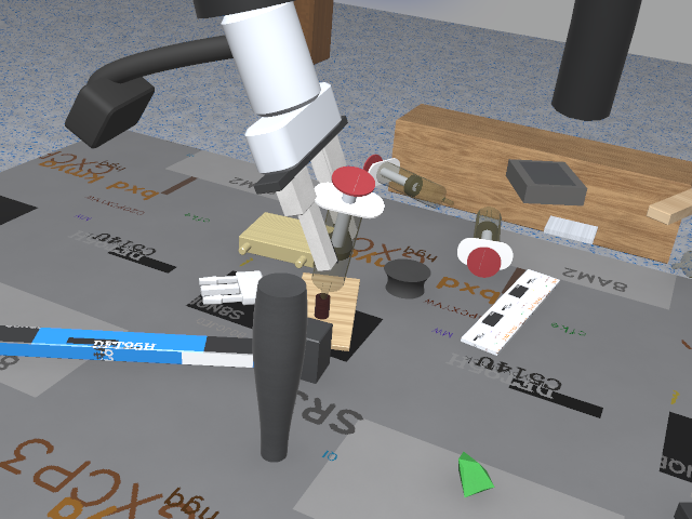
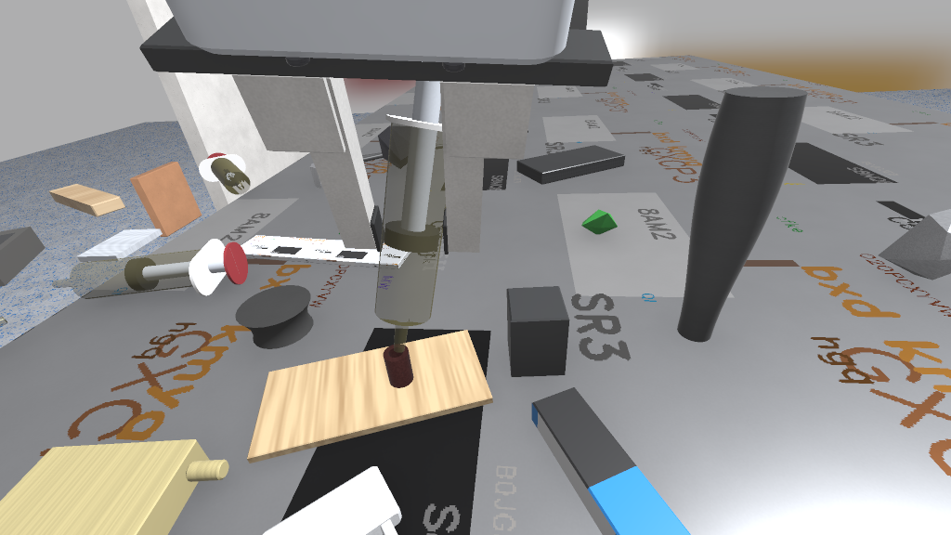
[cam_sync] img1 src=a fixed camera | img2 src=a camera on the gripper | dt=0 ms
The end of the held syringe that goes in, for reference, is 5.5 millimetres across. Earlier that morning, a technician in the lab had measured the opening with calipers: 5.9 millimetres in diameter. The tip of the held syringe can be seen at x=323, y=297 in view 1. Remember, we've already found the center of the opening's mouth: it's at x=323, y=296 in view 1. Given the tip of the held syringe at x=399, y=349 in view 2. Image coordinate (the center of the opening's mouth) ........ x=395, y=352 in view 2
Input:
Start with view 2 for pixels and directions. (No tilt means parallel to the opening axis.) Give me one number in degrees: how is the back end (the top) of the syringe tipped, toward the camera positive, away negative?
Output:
-8°

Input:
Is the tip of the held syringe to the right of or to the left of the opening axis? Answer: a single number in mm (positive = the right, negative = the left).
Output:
1
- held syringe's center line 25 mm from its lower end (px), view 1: x=330, y=271
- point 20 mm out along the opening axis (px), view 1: x=325, y=271
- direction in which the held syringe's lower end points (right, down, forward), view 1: [-0.19, 0.70, 0.69]
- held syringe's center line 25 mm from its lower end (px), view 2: x=405, y=294
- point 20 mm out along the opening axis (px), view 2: x=387, y=313
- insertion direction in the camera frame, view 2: [0.06, 0.85, 0.52]
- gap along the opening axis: 1 mm
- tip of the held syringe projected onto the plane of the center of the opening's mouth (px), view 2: x=399, y=351
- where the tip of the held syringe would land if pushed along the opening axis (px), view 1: x=323, y=297
